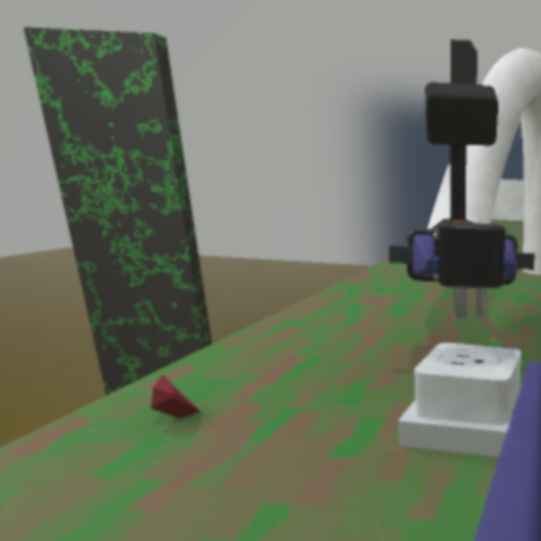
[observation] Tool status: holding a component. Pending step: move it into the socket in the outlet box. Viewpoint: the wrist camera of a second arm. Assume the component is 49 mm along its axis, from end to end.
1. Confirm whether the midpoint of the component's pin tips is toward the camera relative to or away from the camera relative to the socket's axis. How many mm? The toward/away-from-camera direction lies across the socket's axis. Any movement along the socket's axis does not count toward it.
Hard to tell from this view: somewhere between 4 mm toward and 8 mm away. I'd look again from closer, or from another side.
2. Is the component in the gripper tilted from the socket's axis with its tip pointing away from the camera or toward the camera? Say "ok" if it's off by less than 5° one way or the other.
ok
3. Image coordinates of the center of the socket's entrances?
[469, 360]
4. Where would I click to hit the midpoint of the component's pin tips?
[469, 316]
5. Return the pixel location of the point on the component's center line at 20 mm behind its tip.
[470, 280]
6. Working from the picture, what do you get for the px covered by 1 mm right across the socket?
1.8
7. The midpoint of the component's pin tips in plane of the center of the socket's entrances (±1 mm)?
no
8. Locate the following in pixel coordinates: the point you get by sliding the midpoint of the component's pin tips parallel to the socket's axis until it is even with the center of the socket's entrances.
[469, 360]
